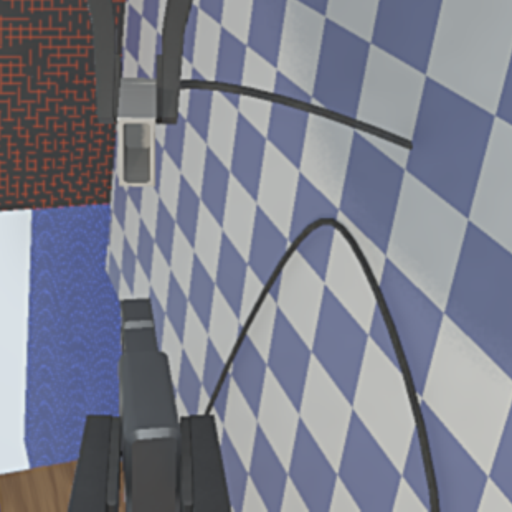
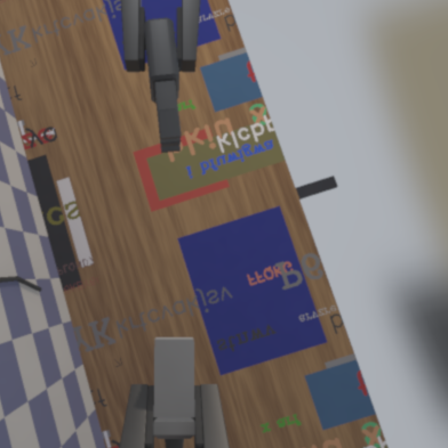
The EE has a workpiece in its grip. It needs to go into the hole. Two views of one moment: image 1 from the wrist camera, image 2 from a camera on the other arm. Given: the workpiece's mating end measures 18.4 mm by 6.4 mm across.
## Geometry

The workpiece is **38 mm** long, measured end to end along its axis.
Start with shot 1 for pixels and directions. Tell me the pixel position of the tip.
[135, 330]

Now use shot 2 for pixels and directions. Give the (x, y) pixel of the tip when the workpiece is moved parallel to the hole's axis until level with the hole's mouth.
[170, 339]

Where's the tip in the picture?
[170, 144]

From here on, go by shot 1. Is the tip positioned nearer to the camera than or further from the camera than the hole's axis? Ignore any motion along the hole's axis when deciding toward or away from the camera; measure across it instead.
further

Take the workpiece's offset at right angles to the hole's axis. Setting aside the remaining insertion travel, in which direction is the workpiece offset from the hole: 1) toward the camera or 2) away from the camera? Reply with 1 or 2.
2

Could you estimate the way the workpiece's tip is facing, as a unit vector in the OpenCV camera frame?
[-0.12, -0.43, 0.89]

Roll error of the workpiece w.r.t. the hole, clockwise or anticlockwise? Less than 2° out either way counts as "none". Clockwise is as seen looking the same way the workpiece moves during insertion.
none

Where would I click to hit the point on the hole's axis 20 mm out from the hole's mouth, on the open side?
[134, 197]

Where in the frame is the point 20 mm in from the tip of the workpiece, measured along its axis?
[144, 401]

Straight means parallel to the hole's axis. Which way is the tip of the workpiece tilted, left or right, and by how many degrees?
Left, 6 degrees

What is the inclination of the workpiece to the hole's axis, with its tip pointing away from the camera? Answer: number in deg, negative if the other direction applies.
5

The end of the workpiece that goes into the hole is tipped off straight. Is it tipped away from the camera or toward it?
away

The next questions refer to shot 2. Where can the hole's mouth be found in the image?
[174, 338]

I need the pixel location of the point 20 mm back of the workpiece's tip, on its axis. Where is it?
[164, 85]

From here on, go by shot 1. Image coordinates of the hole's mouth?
[136, 153]

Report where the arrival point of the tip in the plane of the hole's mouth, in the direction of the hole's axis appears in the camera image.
[140, 171]

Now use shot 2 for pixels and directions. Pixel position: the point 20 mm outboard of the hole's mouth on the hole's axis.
[174, 265]
